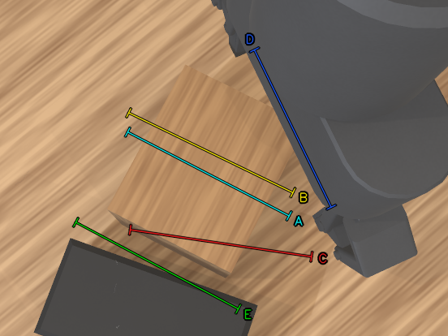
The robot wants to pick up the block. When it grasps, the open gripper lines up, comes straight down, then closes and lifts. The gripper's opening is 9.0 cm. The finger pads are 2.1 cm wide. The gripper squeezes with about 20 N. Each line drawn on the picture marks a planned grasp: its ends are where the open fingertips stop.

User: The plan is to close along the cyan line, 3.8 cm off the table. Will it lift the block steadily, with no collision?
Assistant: Yes
